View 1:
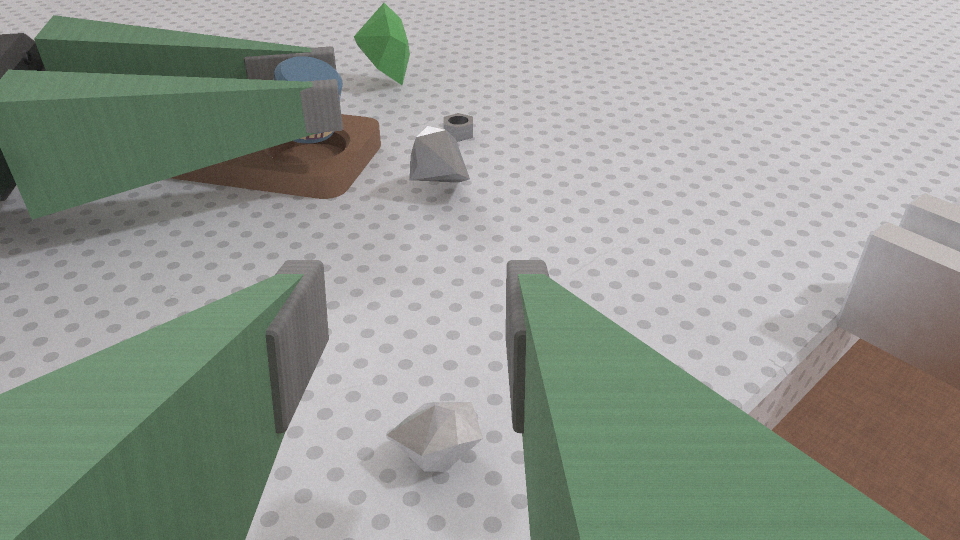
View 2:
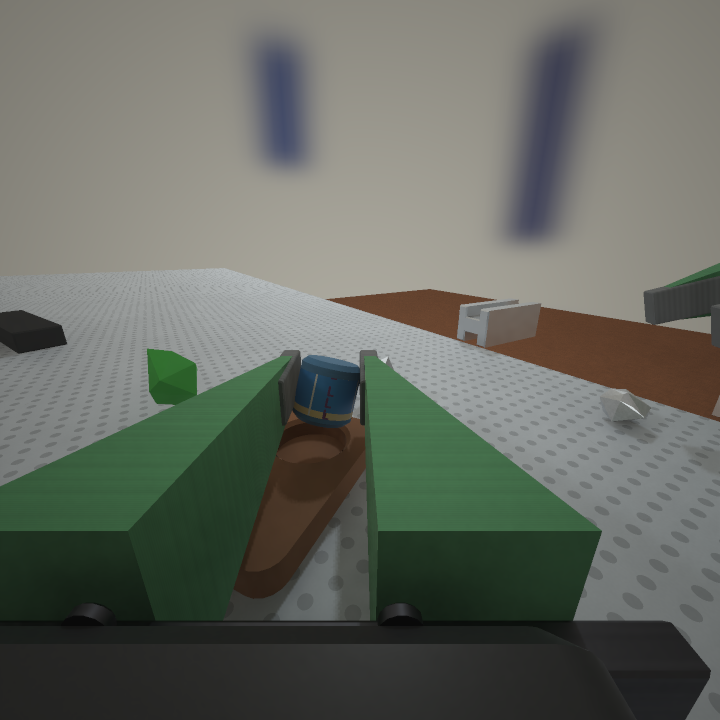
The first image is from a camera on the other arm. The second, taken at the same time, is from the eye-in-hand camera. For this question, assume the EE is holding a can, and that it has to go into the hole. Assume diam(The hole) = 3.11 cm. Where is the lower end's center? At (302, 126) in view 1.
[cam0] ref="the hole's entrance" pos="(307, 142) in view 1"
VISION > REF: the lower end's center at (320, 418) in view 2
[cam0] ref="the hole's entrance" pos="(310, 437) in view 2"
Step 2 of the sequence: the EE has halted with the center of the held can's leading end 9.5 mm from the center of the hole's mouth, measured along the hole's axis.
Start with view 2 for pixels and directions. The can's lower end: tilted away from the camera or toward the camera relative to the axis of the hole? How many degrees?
Toward, 12 degrees
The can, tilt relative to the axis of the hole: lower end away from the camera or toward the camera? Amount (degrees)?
Toward, 12 degrees
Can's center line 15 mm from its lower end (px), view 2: (328, 384)
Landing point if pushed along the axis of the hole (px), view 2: (321, 438)
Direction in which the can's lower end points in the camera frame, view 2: [-0.22, 0.97, 0.08]
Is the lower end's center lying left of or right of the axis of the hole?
Right
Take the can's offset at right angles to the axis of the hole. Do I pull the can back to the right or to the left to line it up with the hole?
left
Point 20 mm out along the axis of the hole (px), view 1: (300, 96)
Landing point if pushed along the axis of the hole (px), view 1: (305, 148)
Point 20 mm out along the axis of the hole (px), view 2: (307, 395)
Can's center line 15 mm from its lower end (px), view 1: (306, 95)
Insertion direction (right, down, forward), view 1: [0.00, 0.80, 0.60]
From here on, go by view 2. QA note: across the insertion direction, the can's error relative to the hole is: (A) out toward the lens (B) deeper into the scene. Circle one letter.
A
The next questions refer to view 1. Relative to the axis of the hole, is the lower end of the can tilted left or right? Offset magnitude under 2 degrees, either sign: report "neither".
Left
